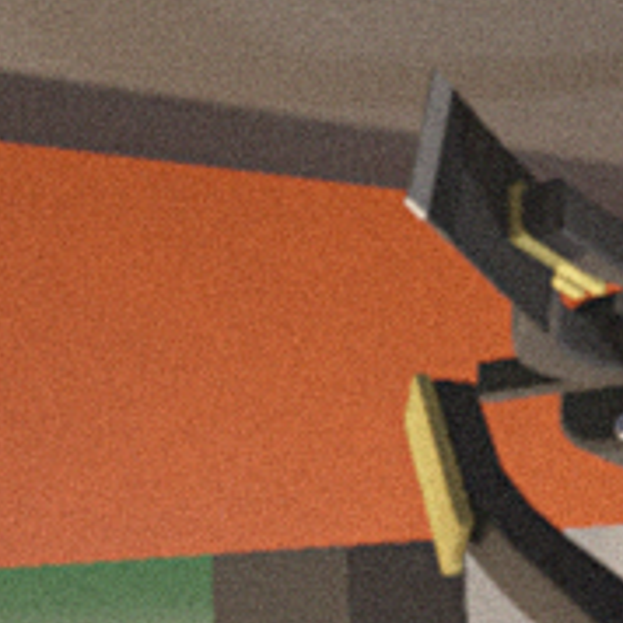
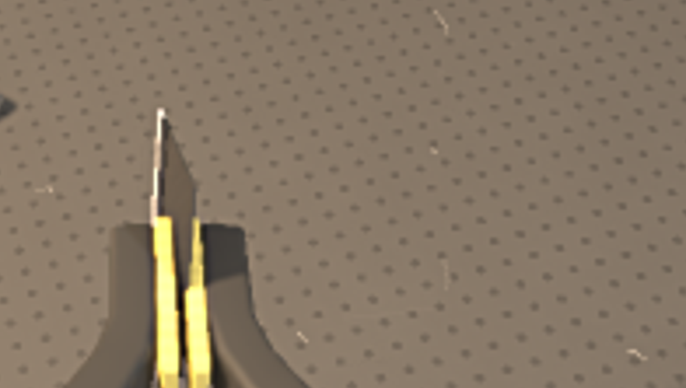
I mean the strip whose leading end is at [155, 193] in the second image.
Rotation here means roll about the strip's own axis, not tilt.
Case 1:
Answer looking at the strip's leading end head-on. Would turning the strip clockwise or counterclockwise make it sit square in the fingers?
Clockwise
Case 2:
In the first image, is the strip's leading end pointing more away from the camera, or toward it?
Toward
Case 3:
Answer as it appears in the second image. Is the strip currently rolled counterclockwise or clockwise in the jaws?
Clockwise
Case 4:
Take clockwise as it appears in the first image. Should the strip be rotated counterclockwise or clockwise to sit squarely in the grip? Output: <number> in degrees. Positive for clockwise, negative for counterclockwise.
3
